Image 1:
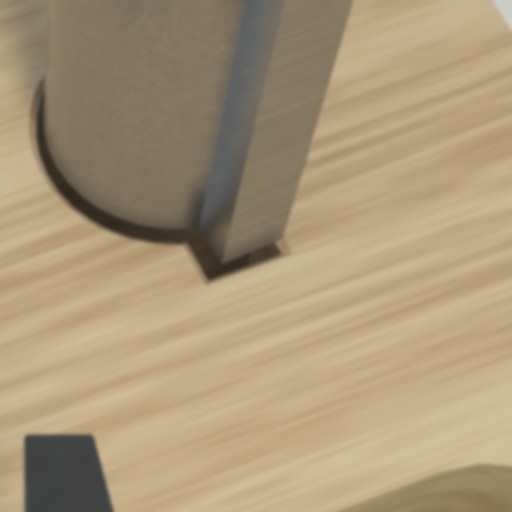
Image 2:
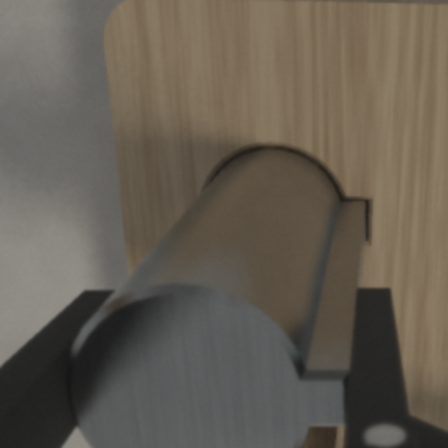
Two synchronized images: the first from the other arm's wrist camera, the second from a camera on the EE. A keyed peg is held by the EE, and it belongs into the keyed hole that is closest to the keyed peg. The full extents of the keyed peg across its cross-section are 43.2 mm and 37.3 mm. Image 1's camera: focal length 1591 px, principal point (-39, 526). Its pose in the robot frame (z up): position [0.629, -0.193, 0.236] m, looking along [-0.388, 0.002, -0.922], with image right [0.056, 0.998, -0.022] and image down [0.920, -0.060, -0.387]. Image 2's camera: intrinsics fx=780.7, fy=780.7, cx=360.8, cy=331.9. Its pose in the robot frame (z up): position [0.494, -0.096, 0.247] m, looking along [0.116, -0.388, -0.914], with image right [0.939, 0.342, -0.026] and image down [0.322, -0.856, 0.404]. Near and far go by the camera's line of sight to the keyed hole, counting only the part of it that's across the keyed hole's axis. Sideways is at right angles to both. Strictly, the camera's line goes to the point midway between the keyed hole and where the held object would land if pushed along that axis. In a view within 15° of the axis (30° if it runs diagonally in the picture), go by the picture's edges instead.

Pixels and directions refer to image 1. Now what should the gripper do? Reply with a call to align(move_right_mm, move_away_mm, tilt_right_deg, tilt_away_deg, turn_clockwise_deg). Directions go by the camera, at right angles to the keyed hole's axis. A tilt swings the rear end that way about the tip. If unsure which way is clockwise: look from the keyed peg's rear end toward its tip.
align(-0.2, 0.0, 0, 0, 2)
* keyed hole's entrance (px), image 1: (169, 125)
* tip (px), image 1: (170, 125)
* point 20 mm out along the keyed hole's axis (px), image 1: (184, 33)
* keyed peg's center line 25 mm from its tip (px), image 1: (189, 7)
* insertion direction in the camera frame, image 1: [0.02, 0.39, 0.92]
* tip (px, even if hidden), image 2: (274, 218)
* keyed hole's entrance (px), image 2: (273, 219)
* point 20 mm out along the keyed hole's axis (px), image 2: (263, 241)
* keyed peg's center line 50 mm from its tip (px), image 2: (244, 282)
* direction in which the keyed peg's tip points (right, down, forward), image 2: [0.03, -0.40, 0.91]
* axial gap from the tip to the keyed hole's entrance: 0.1 mm
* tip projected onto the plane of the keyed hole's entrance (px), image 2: (274, 218)
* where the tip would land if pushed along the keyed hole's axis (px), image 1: (170, 125)
